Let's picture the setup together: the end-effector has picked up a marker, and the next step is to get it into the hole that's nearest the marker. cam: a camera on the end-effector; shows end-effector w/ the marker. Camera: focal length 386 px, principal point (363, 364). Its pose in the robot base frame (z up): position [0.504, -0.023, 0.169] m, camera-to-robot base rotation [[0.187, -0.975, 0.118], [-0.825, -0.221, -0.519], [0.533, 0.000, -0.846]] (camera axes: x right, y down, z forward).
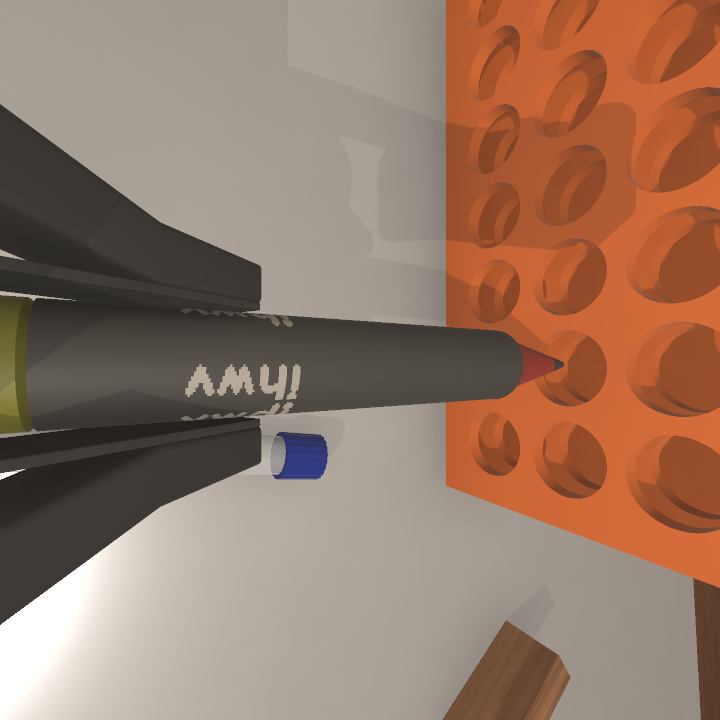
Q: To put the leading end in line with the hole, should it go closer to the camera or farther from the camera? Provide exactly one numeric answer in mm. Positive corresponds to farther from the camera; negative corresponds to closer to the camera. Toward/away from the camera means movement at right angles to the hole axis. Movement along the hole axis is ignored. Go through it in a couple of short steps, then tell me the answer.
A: Leading end at (561, 364), hole at (566, 368)
Gap along the axis ≈ 3.7 mm
Pushed straight in, it lands at (567, 364)
Its miss has a component of 1.2 px closer to the camera
Scale that way ≈ 2.99 px/mm
Offset = 1.2 / 2.99 = 0.4 mm
So: +0.4
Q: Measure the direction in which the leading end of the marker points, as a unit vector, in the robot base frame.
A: [0.22, -0.98, 0.00]
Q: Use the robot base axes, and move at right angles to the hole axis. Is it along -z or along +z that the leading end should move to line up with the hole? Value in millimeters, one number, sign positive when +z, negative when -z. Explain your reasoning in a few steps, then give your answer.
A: Move down in the image ≈ 1.3 mm, along [-0.98, -0.22, 0.01]
Move farther from the camera ≈ 0.4 mm, along [-0.01, 0.00, -1.00]
z: 1.3 × 0.01 + 0.4 × -1.0 = -0.4 mm
So: -0.4
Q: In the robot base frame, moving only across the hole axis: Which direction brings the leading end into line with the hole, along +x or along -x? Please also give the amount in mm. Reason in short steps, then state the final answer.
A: Move down in the image ≈ 1.3 mm, along [-0.98, -0.22, 0.01]
Move farther from the camera ≈ 0.4 mm, along [-0.01, 0.00, -1.00]
x: 1.3 × -0.98 + 0.4 × -0.01 = -1.3 mm
So: -x, 1.3 mm
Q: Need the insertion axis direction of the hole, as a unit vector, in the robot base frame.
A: [0.22, -0.98, 0.00]
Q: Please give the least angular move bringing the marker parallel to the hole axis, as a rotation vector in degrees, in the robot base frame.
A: [0, 0, 0]
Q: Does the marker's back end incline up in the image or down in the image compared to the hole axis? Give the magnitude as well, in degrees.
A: 0 degrees
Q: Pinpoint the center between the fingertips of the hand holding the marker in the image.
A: (231, 364)
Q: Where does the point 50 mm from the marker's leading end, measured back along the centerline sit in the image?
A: (448, 364)
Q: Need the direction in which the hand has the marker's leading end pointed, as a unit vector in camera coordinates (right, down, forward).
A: [0.85, 0.00, 0.53]
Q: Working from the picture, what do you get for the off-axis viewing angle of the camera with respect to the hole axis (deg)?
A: 30 degrees
